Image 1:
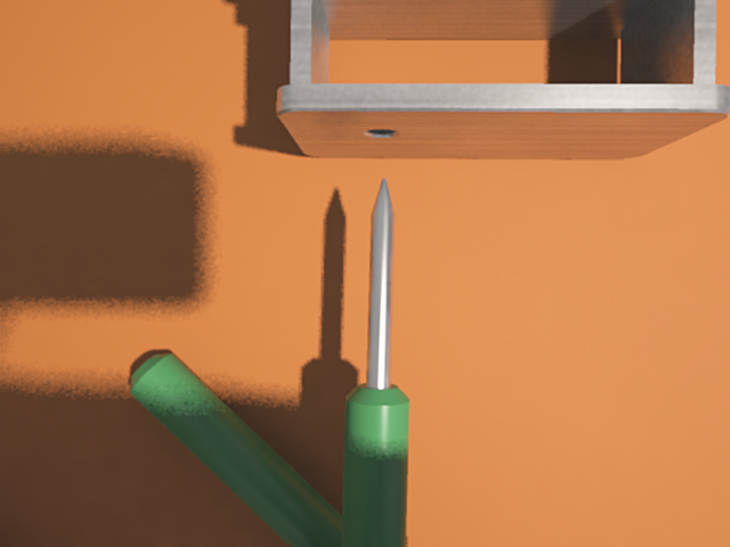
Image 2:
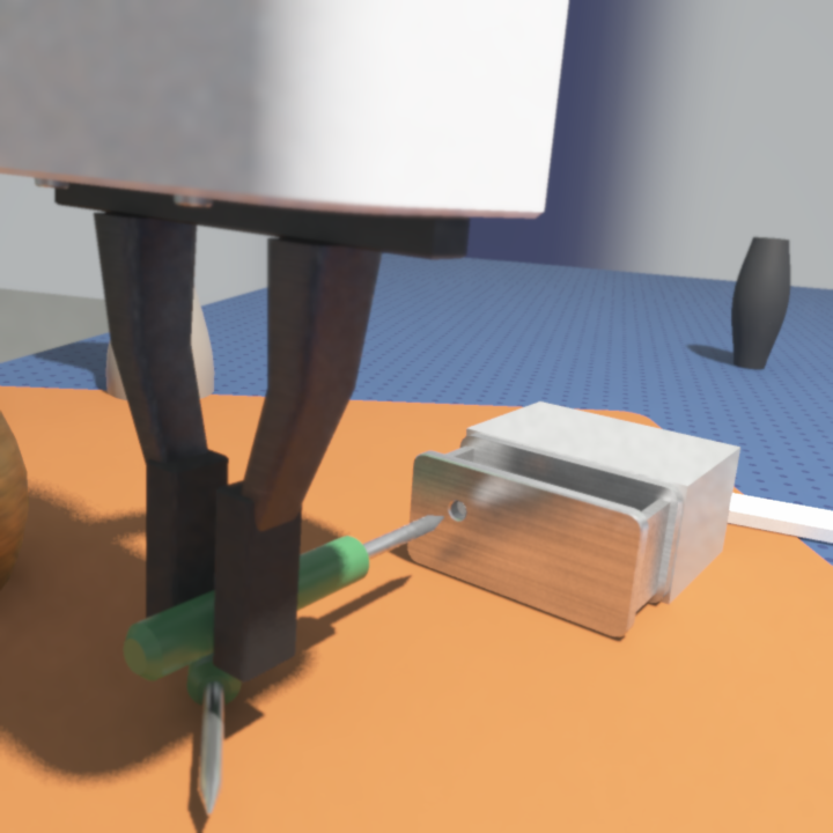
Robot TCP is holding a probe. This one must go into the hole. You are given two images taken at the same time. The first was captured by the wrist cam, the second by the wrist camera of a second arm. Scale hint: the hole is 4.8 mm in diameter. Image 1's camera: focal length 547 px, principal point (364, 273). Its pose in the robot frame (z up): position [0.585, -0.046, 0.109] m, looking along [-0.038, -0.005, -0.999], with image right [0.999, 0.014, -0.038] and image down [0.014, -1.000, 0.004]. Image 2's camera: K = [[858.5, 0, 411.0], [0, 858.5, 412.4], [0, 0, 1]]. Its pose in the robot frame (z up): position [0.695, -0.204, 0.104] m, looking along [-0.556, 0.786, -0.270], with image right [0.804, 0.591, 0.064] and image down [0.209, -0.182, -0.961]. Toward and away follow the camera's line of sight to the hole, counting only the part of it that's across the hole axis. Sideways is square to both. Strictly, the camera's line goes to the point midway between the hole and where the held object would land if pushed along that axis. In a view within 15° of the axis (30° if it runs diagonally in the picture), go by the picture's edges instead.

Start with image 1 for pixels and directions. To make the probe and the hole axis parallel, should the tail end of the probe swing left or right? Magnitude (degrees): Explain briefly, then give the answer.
Tip at (384, 178)
50 mm back along its center line: (375, 487)
If it were straight, that would be at (379, 485)
The difference has a component of 4.5 px left
At about 6.18 px/mm, that's 4.5 / 6.18 = 0.7 mm
Its tail end leans asin(0.7 / 50) = 1° that way, so its tip points right
Final answer: 1° right
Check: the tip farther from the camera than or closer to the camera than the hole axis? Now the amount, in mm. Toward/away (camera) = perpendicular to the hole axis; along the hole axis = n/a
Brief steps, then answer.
Image 1: tip at (384, 178), hole at (381, 133)
Image 2: tip at (443, 517), hole at (457, 510)
Let g be the gap along the axis, d the offset away from image 1's camera, and s the offset to the right in image 1
s ≈ 0.5 mm
In image 1 it looks 7.1 mm out along the axis: 0.97 g + 0.24 d = 7.1
In image 2 it looks -0.1 mm across the axis (down is positive): 0.79 d + 0.62 s = -0.1
Solving: g = 7.4 mm, d = -0.5 mm
Final answer: 0.5 mm closer
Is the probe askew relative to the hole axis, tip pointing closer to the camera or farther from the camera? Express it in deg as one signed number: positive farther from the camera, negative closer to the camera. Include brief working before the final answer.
Tip at (384, 178)
50 mm back along its center line: (375, 487)
If it were straight, that would be at (379, 485)
The difference has a component of 1.9 px closer to the camera
At about 2.43 px/mm, that's 1.9 / 2.43 = 0.8 mm
Its tail end leans asin(0.8 / 50) = 1° that way, so its tip points farther from the camera
Final answer: 1
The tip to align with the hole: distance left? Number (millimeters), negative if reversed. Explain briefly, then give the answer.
Tip at (384, 178), hole at (381, 133)
Gap along the axis ≈ 7.4 mm
Pushed straight in, it lands at (384, 132)
Its miss has a component of 3.2 px right
Scale that way ≈ 6.15 px/mm
Offset = 3.2 / 6.15 = 0.5 mm
Final answer: 0.5
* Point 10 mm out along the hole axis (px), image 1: (380, 194)
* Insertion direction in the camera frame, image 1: [0.01, -1.00, 0.00]
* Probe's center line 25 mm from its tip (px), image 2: (381, 544)
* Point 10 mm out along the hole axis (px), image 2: (435, 521)
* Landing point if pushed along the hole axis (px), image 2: (459, 509)
